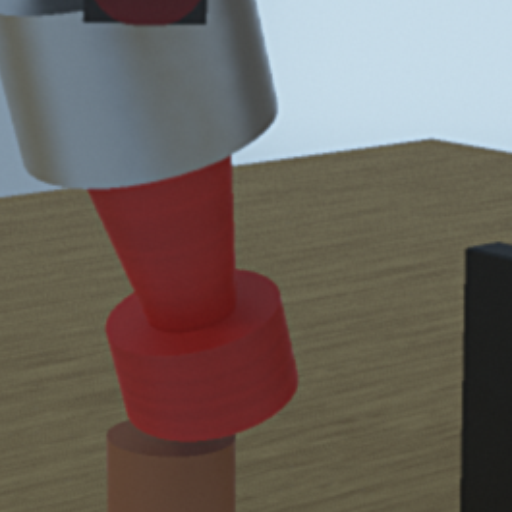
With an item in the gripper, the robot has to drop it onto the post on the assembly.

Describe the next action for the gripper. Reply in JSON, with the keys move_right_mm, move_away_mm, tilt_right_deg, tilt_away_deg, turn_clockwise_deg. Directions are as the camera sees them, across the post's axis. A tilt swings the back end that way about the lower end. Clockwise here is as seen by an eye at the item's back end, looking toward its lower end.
{"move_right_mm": -5.2, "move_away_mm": 4.4, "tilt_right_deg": 12, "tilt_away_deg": 12, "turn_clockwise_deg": 0}
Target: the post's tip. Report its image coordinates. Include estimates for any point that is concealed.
[170, 435]
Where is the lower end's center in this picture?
[212, 394]
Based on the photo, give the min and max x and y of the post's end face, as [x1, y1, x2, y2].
[106, 415, 235, 457]
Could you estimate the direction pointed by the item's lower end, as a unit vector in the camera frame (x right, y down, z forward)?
[0.25, 0.91, 0.33]
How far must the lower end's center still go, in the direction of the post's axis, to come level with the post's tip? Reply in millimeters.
6.9 mm
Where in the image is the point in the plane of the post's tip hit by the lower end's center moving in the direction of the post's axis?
[212, 447]
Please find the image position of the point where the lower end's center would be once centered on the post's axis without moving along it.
[170, 383]
